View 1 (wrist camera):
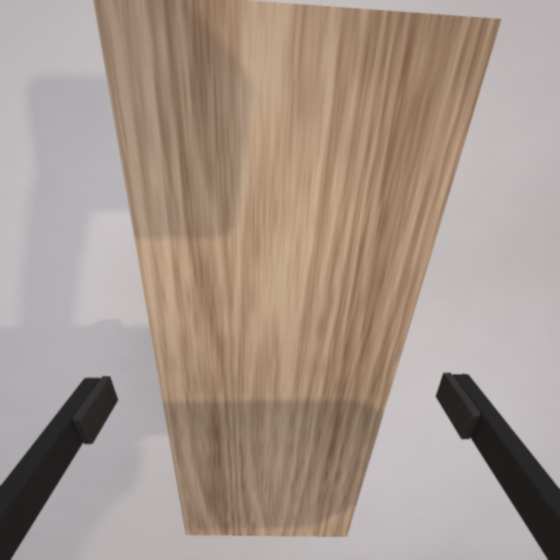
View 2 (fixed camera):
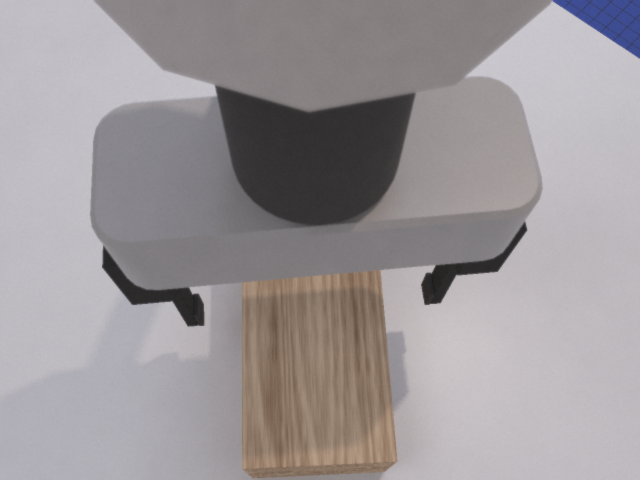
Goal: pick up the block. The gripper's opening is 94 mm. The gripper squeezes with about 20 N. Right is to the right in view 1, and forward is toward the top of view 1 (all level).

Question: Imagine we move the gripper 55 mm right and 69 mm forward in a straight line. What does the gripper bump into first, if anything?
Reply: The block
